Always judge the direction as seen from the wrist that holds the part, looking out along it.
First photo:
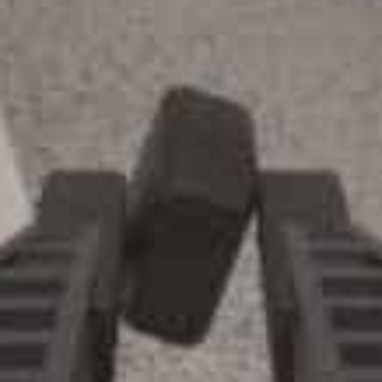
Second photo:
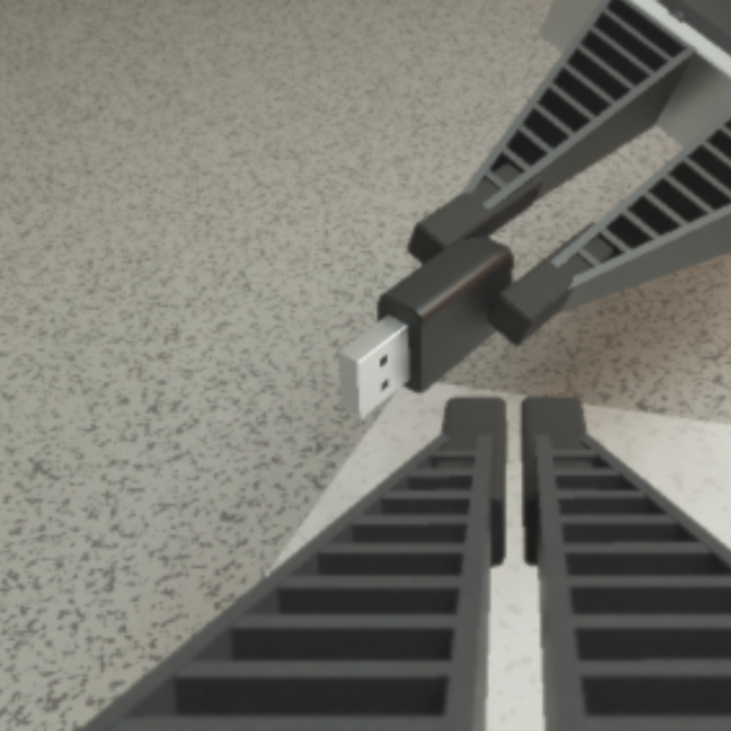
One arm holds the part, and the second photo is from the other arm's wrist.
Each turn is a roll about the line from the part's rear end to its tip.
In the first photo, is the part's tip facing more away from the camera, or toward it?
Away
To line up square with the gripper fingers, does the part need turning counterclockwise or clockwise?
Counterclockwise
